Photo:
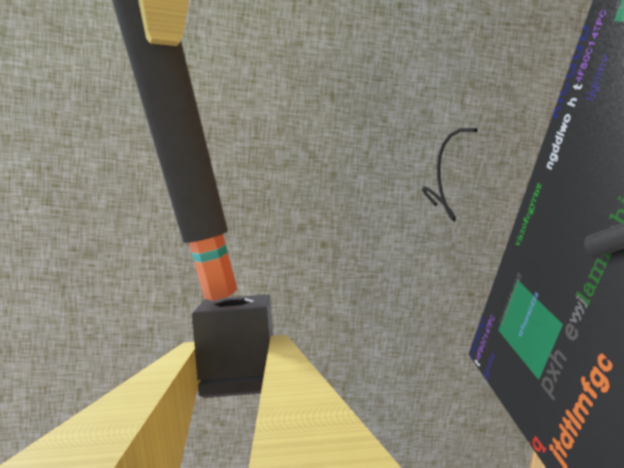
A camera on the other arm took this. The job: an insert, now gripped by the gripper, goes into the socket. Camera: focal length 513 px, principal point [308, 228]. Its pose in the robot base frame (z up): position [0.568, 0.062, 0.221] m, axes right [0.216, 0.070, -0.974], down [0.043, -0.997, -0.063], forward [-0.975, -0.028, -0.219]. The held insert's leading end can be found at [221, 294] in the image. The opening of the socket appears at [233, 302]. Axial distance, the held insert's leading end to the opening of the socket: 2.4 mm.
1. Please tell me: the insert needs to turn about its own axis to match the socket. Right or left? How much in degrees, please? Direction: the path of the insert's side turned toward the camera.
left, 6°
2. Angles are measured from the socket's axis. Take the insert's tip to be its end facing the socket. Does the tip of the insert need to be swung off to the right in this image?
No.
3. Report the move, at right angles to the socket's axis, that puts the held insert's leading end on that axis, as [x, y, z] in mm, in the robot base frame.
[2.4, 0.5, -3.3]
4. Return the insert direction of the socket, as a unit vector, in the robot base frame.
[0.00, -0.99, -0.15]
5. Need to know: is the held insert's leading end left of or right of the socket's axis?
left
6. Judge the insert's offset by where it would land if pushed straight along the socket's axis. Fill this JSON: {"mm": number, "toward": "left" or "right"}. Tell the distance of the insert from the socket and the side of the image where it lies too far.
{"mm": 3, "toward": "left"}
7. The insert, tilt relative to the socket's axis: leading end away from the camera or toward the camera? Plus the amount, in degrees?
away, 7°
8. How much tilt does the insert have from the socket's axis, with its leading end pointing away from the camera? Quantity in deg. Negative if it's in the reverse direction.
7
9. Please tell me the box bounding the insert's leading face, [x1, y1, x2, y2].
[206, 288, 236, 300]
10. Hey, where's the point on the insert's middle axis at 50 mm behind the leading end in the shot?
[177, 132]
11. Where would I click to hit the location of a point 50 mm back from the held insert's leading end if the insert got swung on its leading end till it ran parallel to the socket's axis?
[207, 130]
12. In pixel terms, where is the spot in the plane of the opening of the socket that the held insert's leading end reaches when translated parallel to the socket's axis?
[221, 302]
